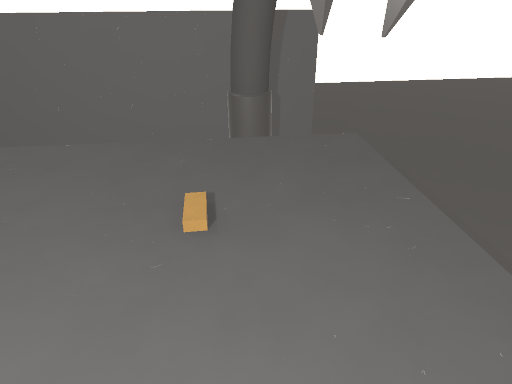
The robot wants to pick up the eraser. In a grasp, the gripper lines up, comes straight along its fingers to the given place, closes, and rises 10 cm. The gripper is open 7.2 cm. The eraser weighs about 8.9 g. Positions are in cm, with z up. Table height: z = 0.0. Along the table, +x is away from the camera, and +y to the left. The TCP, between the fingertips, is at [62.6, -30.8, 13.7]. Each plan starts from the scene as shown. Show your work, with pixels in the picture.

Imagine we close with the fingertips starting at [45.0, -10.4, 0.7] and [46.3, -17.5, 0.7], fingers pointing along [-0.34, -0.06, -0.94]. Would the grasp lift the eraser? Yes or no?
Open fingertips: [155, 209] and [234, 201]
Their height above the table: 0.7 cm
Way in: clear.
The fingers overlap it by 0.6 cm from their tips.
Width at the pads: 2.0 cm
Once gripped, the pads press on it head-on.
Weight: about 8.9 g
Center of mass: [195, 210]
The pads can hold that.
Answer: Yes

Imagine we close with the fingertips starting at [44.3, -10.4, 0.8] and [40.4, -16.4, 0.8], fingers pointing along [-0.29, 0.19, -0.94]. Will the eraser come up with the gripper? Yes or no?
Open fingertips: [153, 213] and [217, 238]
Their height above the table: 0.8 cm
Way in: clear.
The fingers overlap it by 0.5 cm from their tips.
They meet a corner or a slope.
That's too steep for friction to hold.
Answer: No

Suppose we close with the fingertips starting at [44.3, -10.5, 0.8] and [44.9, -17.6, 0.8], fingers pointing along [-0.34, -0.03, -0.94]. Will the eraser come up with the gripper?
Open fingertips: [154, 213] and [235, 209]
Their height above the table: 0.8 cm
Way in: clear.
The fingers overlap it by 0.5 cm from their tips.
Width at the pads: 2.0 cm
Once gripped, the pads press on it head-on.
Weight: about 8.9 g
Center of mass: [195, 210]
The pads can hold that.
Answer: Yes.

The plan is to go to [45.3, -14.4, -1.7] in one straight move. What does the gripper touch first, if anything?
Path of the gripper's tip: [350, 35] to [201, 229]
Height above the table: 13.7 cm to -1.7 cm
After 25.2 cm, a finger hits the table at [192, 192].
Answer: The table

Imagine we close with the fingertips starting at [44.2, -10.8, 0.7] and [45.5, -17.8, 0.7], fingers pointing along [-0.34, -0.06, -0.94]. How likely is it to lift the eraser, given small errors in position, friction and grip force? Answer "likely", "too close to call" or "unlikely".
Open fingertips: [157, 214] and [237, 206]
Their height above the table: 0.7 cm
Way in: clear.
The fingers overlap it by 0.6 cm from their tips.
Width at the pads: 2.0 cm
Once gripped, the pads press on it head-on.
Weight: about 8.9 g
Center of mass: [195, 210]
The pads can hold that.
Answer: likely
